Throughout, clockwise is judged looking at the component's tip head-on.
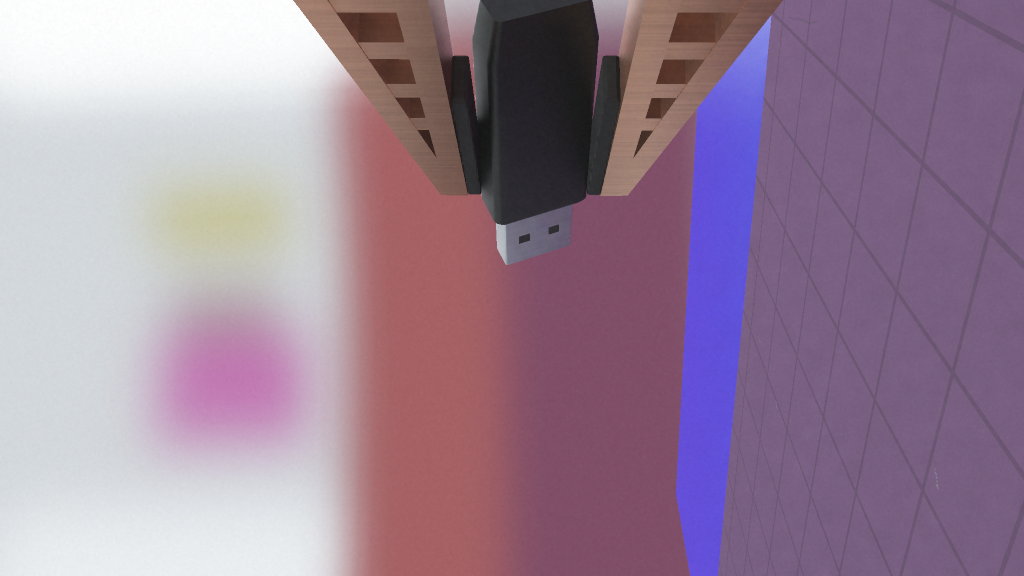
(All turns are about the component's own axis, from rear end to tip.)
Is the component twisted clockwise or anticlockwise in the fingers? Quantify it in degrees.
23 degrees clockwise
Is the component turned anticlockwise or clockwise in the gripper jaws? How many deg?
23 degrees clockwise
